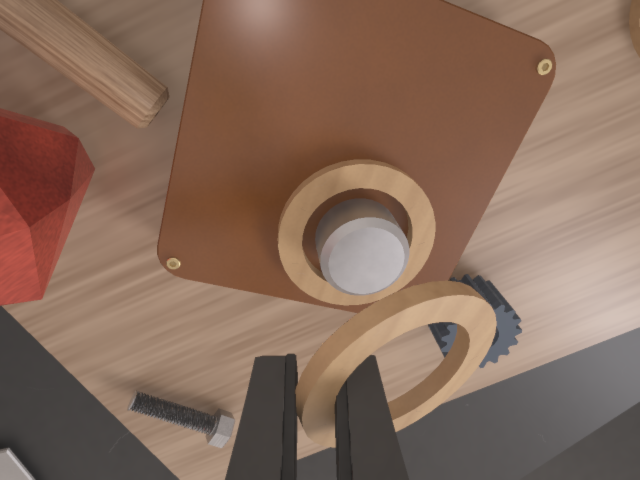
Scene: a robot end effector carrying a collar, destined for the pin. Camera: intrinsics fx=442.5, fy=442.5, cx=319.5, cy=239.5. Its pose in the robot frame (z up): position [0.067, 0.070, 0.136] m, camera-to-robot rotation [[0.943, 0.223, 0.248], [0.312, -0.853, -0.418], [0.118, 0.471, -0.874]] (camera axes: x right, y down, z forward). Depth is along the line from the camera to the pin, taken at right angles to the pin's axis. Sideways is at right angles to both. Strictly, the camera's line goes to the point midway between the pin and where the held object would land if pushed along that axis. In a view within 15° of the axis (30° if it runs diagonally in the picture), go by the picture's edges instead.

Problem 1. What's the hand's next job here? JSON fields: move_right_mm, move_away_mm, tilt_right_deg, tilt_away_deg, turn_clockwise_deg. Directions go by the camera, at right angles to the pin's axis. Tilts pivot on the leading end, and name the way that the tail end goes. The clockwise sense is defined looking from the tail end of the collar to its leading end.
{"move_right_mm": 2.7, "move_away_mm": -7.0, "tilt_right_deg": -13, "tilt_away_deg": -16, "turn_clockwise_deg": 0}

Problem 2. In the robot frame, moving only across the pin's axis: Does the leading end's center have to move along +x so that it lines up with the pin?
No

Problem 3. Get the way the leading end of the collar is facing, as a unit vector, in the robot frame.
[-0.34, 0.07, -0.94]

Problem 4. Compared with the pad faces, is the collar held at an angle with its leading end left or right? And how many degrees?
23° left

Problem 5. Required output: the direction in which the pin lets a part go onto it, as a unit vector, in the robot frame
[0.00, 0.00, -1.00]
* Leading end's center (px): (393, 362)
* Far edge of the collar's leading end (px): (405, 406)
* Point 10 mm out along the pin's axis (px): (375, 282)
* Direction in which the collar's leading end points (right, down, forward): [-0.41, -0.58, 0.71]
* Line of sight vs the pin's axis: 34°
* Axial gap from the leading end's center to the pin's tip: 30.3 mm
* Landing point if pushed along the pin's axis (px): (365, 285)
